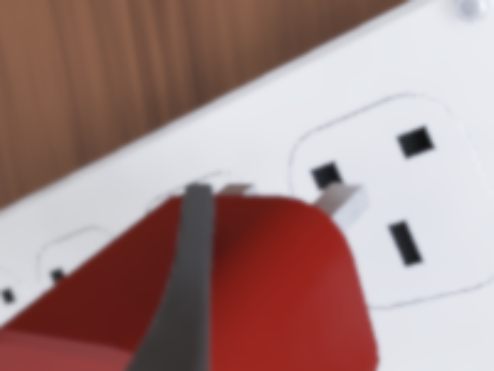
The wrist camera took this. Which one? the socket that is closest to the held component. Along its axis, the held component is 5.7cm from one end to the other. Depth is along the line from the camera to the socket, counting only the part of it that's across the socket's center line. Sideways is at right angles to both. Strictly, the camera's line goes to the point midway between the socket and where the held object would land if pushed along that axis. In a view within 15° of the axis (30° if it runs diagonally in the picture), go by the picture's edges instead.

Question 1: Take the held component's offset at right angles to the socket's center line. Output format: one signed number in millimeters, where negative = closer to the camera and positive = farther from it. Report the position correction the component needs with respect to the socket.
-3.7
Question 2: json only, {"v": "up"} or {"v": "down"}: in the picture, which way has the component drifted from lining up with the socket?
{"v": "up"}
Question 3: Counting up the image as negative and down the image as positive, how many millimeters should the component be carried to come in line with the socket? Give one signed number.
+2.0 mm
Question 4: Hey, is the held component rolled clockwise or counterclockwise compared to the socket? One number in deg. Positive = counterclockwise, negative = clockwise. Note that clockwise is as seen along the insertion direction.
-18
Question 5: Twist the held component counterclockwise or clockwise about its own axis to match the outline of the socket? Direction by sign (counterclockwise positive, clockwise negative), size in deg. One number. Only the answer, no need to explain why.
+18
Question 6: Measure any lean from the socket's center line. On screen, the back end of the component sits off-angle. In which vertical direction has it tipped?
Down
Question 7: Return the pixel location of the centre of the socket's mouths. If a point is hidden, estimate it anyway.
[389, 206]
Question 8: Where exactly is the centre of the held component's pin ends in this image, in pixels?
[310, 240]
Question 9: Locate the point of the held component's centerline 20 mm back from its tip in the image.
[248, 303]
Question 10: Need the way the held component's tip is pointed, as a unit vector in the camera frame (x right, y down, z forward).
[0.55, -0.42, 0.72]
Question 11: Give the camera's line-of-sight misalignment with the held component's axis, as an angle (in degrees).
45
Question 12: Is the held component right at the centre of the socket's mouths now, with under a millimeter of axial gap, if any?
No
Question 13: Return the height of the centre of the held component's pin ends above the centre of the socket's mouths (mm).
19.4
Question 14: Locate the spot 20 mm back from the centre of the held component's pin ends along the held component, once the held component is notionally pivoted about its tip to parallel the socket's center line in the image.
[237, 284]
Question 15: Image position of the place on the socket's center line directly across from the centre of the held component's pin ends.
[330, 242]
